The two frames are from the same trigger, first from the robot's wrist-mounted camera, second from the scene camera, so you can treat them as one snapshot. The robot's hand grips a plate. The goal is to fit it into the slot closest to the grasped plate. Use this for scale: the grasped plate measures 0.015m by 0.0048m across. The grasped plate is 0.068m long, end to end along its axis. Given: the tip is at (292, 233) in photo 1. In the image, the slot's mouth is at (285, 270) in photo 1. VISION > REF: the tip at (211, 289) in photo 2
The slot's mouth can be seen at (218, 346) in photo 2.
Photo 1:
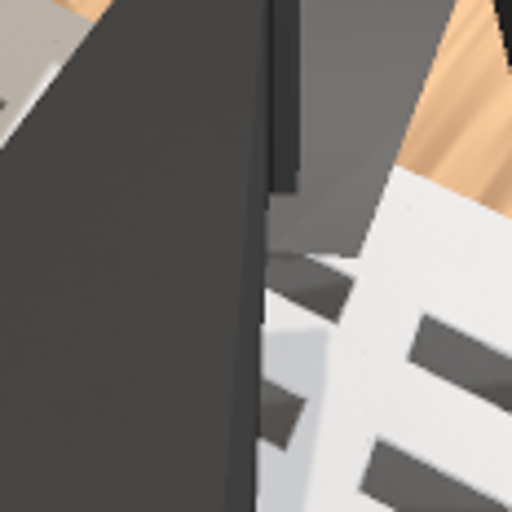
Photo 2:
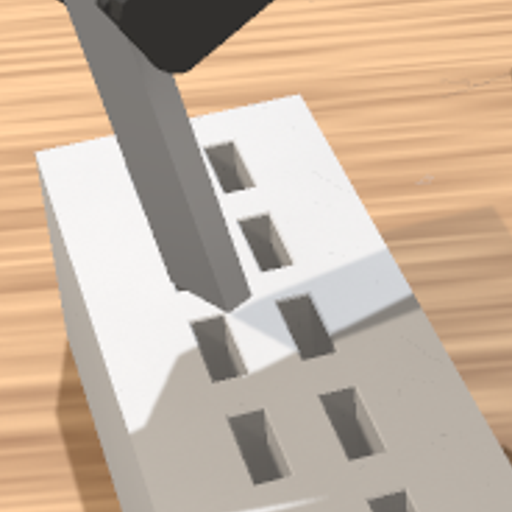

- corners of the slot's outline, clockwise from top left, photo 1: (236, 219), (354, 278), (336, 323), (215, 261)
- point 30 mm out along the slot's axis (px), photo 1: (300, 157)
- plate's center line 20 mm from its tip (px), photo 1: (326, 130)
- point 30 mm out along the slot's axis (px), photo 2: (198, 187)
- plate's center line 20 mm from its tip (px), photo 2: (172, 185)
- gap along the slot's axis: 10.9 mm
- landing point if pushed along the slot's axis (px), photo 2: (218, 345)
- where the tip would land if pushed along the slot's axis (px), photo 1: (287, 271)
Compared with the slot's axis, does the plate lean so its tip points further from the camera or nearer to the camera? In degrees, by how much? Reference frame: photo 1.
9 deg nearer
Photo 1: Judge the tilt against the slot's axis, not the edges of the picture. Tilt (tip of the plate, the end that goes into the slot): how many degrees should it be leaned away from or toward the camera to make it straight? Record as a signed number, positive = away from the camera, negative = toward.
9°
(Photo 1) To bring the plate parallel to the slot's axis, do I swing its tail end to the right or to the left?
left
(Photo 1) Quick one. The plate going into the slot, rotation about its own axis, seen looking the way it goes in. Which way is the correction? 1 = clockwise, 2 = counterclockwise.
1
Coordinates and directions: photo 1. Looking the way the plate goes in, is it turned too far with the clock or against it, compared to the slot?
Against it
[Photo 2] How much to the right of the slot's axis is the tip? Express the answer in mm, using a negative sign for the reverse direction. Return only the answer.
-0.1
